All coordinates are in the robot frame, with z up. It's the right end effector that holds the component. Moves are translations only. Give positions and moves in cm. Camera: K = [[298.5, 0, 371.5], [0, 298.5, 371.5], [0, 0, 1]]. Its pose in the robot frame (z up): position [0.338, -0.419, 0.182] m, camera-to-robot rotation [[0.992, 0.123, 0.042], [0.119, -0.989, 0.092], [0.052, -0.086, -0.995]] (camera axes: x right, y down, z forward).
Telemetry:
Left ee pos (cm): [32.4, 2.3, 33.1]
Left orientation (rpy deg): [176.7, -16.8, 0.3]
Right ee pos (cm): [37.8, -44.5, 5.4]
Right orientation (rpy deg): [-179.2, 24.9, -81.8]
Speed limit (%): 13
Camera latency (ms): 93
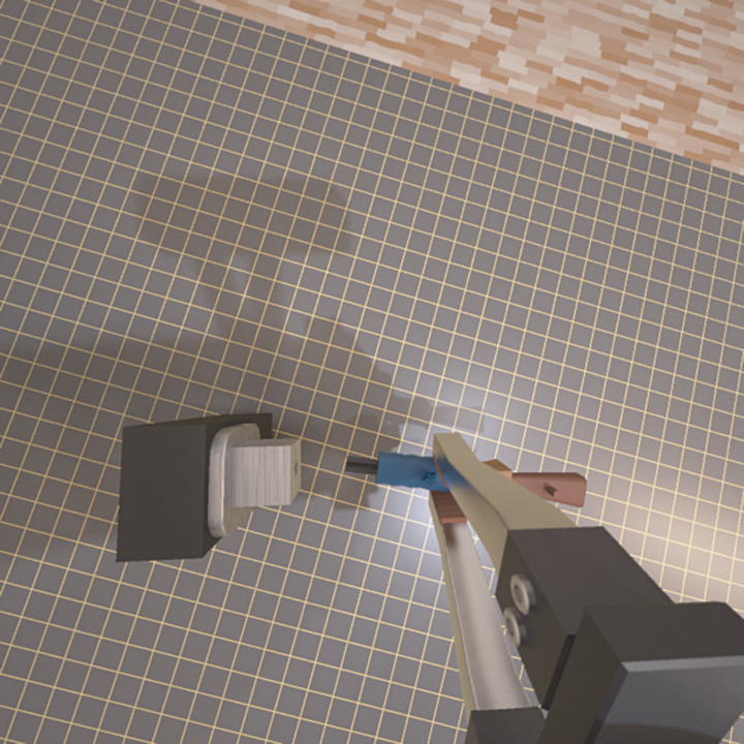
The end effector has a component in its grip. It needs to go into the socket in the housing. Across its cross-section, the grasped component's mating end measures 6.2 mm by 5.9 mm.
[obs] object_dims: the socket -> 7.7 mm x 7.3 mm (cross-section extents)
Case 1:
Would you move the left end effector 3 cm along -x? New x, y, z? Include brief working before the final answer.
Now at [32.4, 2.3, 33.1]
Move by [-3.0, 0.0, 0.0]
x: 32.4 - 3.0 = 29.4
y: 2.3 + 0.0 = 2.3
z: 33.1 + 0.0 = 33.1
Final answer: [29.4, 2.3, 33.1]
